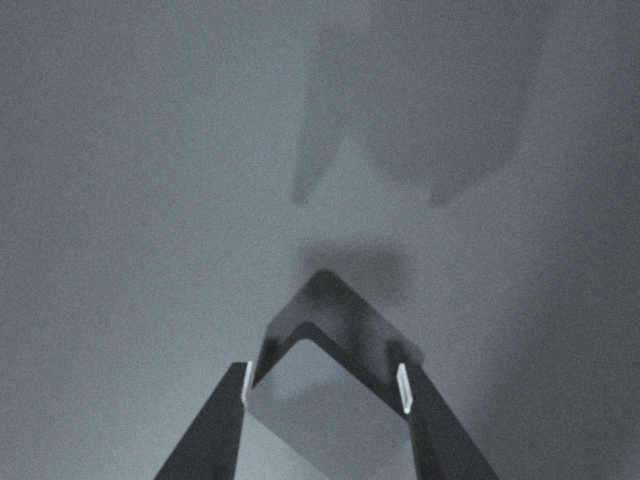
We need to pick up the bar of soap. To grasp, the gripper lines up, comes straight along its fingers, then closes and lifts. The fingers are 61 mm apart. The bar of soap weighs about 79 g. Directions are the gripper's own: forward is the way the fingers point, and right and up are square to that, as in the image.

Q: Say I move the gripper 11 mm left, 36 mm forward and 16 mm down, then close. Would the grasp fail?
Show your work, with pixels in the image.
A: Open fingertips: [247, 328] and [360, 329]
Their height above the table: 14 mm
Way in: clear.
The fingers overlap it by 13 mm from their tips.
They meet a corner or a slope.
That's too steep for friction to hold.
Answer: Yes.
